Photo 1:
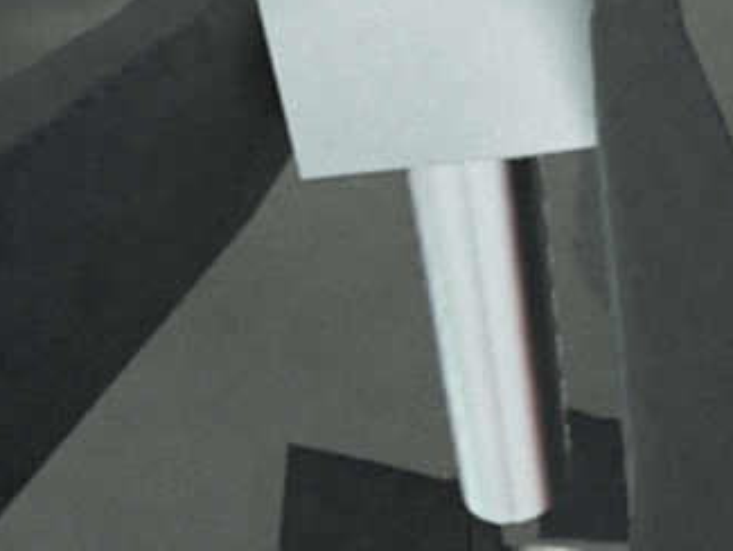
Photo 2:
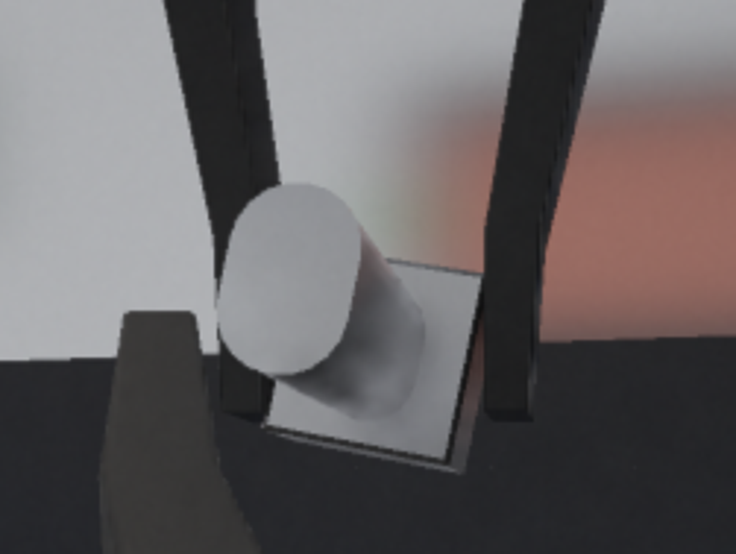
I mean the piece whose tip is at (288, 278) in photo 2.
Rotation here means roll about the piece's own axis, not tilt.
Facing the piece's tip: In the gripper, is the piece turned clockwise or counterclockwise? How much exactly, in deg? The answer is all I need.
Clockwise, 11 degrees
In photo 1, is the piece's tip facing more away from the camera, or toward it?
Away
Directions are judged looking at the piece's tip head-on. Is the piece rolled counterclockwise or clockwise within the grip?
Clockwise
